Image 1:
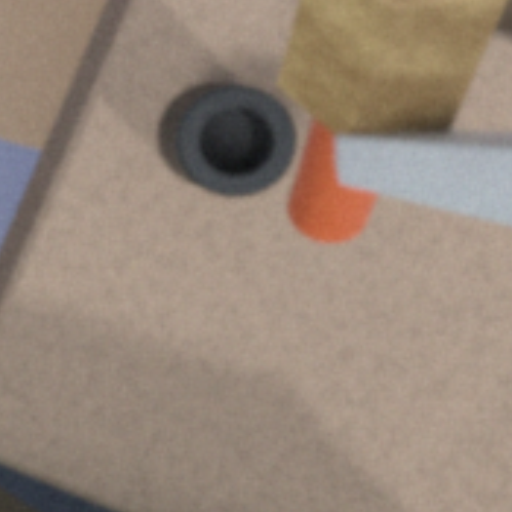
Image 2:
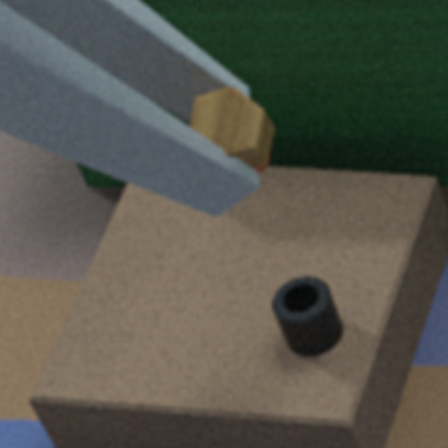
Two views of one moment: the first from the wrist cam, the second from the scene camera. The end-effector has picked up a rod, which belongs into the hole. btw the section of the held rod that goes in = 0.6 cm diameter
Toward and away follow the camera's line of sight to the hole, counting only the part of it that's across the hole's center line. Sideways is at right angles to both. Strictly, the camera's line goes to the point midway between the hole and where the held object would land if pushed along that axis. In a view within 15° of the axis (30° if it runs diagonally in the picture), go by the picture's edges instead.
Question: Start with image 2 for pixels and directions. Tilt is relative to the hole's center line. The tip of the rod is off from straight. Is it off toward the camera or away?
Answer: away
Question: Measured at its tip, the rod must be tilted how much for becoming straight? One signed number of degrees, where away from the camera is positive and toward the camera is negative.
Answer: -34°
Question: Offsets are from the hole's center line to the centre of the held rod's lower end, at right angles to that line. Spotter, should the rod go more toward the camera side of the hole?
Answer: Yes
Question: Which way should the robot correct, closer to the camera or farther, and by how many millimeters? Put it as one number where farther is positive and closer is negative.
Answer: -3.3 mm
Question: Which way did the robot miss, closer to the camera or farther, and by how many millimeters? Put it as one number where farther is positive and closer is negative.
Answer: +3.3 mm
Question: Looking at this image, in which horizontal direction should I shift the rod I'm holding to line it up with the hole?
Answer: To the left.
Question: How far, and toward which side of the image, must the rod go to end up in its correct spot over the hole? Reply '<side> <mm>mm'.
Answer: left 1.4mm
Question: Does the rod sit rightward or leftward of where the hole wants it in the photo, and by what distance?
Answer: Rightward, 1.4 mm
